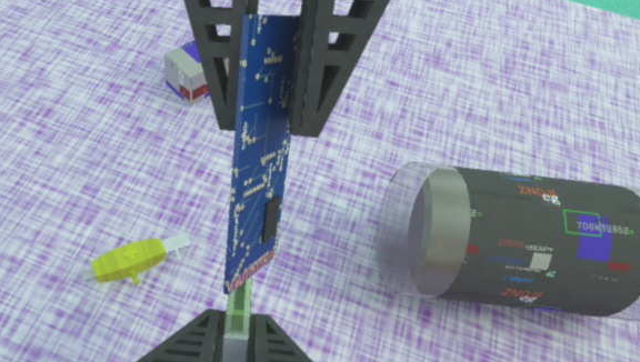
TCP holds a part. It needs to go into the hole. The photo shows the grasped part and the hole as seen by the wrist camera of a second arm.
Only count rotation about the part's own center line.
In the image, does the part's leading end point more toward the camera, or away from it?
Away

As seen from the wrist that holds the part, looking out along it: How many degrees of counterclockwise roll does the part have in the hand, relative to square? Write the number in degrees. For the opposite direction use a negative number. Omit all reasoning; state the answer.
-29.1

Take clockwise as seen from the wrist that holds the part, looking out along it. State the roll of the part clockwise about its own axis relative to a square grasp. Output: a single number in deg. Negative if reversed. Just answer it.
29.1

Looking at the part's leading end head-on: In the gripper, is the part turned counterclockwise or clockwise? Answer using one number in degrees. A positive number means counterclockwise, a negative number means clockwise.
29.1
